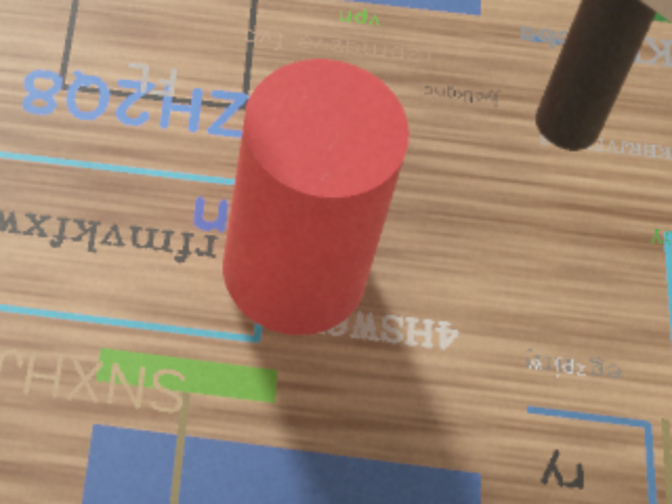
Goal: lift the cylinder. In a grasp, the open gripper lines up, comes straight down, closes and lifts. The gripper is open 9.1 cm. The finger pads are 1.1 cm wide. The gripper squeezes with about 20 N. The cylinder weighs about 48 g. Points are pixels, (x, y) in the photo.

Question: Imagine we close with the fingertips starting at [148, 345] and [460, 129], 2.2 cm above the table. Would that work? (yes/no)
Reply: yes
